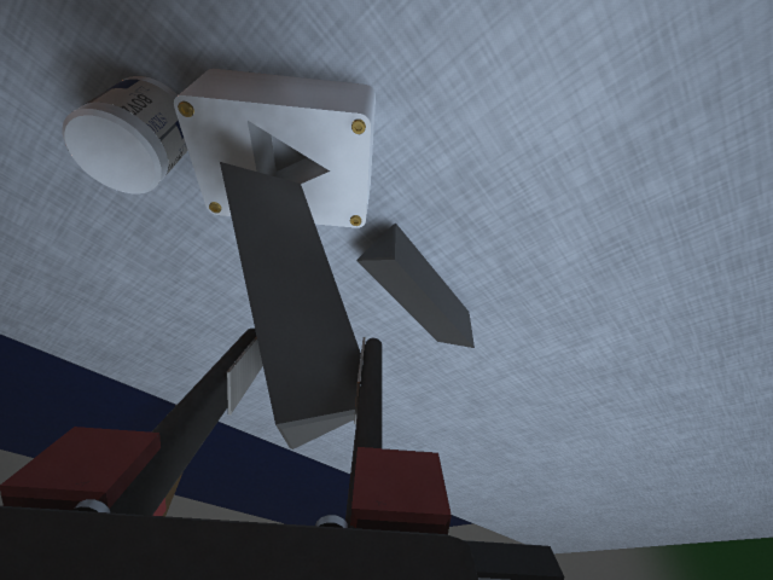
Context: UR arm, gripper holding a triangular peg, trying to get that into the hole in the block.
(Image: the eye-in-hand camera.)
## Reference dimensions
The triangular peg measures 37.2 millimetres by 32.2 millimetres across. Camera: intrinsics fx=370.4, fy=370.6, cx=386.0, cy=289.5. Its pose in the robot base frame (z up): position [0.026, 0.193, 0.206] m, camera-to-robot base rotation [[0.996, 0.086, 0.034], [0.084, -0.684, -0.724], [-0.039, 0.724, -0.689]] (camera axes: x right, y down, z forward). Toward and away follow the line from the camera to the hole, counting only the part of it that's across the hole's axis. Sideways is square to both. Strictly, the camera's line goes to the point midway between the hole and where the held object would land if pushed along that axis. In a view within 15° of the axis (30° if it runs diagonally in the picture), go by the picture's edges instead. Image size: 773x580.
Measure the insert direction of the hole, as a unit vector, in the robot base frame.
[0.00, 0.00, -1.00]
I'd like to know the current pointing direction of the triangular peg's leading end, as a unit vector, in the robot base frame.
[-0.40, 0.19, -0.90]
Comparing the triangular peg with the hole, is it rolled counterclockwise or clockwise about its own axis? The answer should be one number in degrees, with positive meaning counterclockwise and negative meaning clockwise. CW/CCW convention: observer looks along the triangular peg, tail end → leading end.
0
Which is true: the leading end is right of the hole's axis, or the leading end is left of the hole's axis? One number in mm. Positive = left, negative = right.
+5.7
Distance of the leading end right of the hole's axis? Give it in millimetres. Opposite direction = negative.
-5.7
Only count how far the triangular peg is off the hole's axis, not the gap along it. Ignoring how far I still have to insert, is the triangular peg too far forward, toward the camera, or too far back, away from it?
It's too far back.
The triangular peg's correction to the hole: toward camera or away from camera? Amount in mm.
Toward camera, 6.1 mm.
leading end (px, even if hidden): (254, 189)
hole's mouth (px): (280, 166)
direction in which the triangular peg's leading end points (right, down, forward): [-0.35, -0.81, 0.47]
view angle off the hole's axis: 33 deg
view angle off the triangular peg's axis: 42 deg
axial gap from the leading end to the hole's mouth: 18.6 mm
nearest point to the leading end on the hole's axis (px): (270, 186)
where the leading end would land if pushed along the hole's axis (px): (264, 169)
